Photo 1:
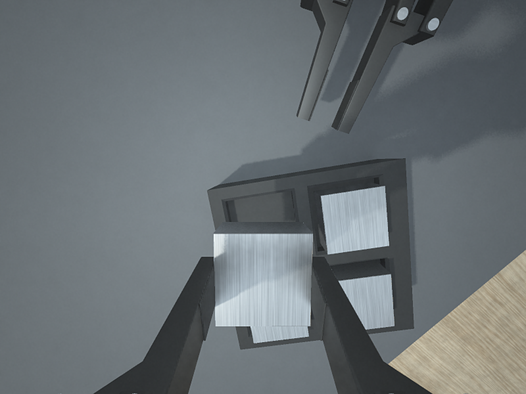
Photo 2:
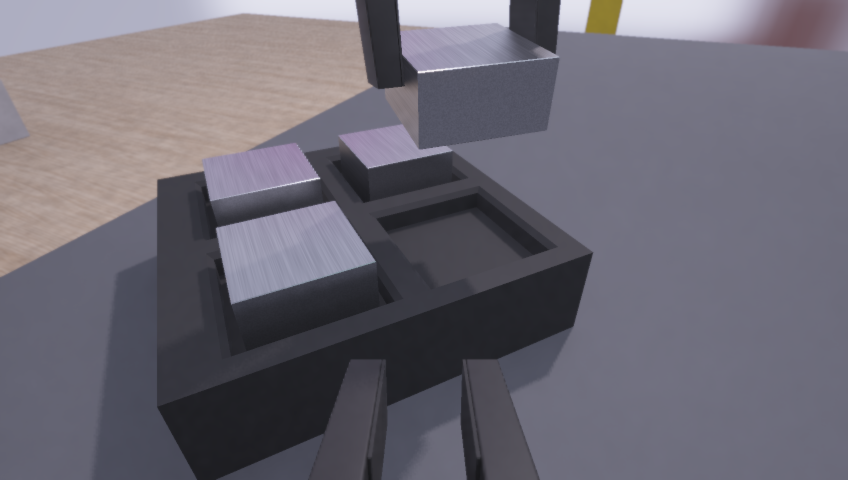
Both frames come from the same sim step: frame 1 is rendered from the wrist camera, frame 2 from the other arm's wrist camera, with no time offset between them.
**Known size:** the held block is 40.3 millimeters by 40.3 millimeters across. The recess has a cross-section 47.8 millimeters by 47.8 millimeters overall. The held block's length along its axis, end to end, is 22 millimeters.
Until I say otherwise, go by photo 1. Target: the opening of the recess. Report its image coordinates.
(263, 228)
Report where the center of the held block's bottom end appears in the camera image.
(262, 260)
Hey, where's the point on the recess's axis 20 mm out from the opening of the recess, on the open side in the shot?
(262, 239)
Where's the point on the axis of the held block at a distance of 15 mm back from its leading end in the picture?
(263, 273)
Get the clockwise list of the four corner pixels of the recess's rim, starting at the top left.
(224, 201), (292, 191), (301, 255), (236, 264)
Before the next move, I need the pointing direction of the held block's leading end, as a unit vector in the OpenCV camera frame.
[-0.01, -0.10, 0.99]
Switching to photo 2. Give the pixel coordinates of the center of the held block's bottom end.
(460, 113)
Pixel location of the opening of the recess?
(458, 229)
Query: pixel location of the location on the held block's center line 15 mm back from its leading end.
(462, 66)
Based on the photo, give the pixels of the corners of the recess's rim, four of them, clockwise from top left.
(375, 214), (477, 188), (550, 245), (431, 284)
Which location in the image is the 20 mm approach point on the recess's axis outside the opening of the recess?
(460, 181)
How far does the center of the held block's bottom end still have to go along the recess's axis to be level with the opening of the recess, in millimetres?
43.5 mm
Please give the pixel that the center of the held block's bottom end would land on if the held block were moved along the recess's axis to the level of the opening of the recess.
(454, 226)
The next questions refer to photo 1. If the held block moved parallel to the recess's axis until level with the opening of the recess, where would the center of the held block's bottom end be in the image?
(264, 232)
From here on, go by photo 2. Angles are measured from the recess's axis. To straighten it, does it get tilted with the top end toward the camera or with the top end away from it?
Top away
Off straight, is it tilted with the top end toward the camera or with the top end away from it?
Top toward
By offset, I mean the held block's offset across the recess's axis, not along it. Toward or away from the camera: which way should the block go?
Toward the camera
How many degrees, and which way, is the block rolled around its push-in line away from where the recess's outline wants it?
9° clockwise.
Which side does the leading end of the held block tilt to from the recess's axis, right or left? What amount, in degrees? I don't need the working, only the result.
0°
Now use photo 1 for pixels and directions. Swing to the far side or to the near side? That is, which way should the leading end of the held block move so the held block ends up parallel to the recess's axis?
near side
